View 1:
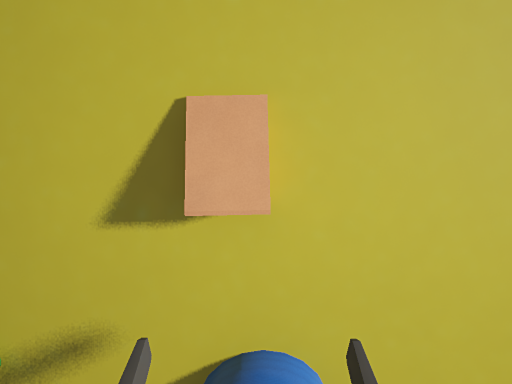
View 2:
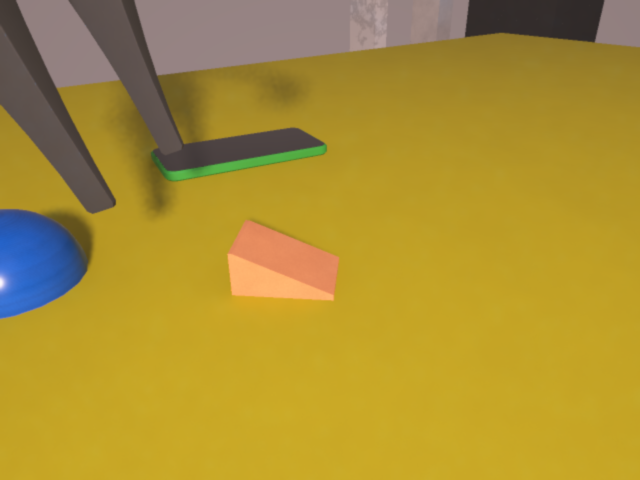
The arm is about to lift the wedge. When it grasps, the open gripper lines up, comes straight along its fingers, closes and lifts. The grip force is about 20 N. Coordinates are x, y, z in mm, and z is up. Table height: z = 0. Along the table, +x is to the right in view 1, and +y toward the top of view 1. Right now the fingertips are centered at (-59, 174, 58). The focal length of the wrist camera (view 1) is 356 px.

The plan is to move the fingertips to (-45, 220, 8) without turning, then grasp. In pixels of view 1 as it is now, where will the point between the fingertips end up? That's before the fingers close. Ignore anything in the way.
(279, 193)

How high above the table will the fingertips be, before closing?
8 mm

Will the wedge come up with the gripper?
No
